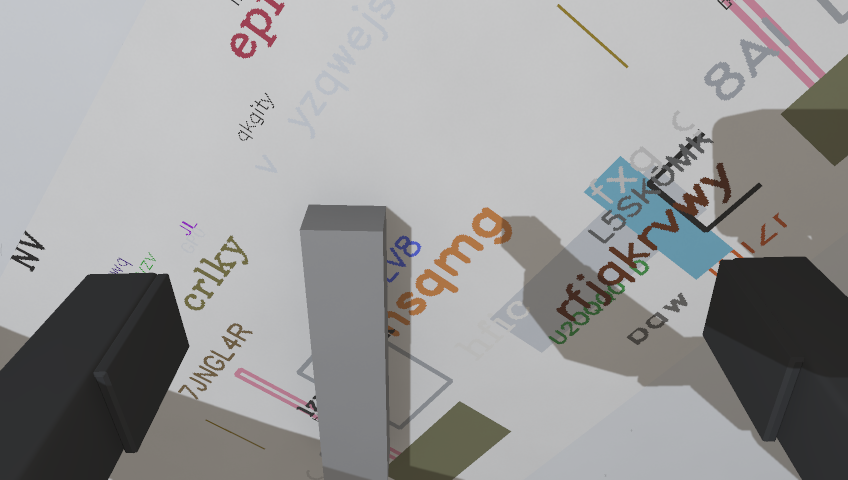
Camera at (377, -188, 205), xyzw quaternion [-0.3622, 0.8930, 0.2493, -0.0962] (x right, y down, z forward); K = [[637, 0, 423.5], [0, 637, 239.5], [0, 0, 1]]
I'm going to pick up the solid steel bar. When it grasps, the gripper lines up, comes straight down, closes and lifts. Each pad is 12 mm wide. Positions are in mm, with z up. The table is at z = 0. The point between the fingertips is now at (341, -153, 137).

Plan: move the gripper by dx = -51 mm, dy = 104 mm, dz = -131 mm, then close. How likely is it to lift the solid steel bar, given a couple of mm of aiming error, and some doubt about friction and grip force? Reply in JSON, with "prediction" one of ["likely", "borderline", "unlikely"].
{"prediction": "likely"}

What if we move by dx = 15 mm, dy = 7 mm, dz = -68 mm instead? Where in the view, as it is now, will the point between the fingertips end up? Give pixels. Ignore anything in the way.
(366, 96)

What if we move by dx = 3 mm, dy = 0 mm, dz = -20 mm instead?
(427, 218)

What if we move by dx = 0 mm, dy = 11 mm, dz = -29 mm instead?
(394, 241)

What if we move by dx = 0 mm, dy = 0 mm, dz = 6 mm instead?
(443, 333)
